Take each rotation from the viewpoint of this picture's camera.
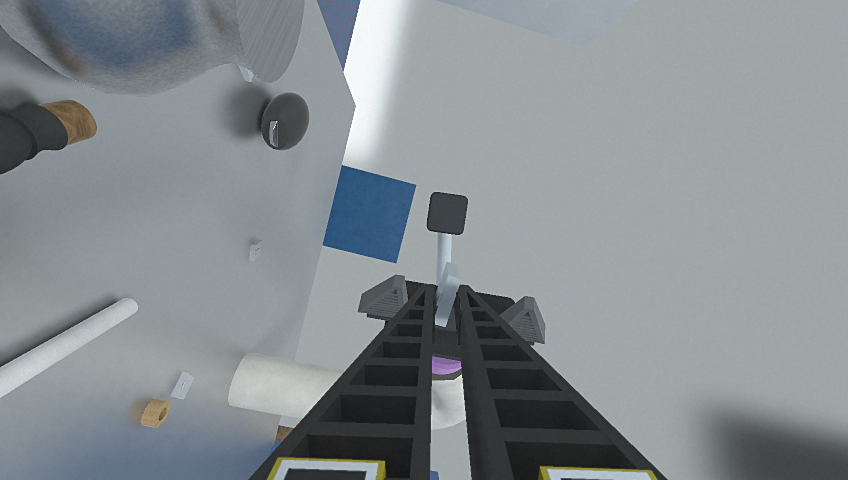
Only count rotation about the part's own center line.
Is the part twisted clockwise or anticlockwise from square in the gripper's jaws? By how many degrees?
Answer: Clockwise, 15°

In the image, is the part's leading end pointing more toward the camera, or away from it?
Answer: Away
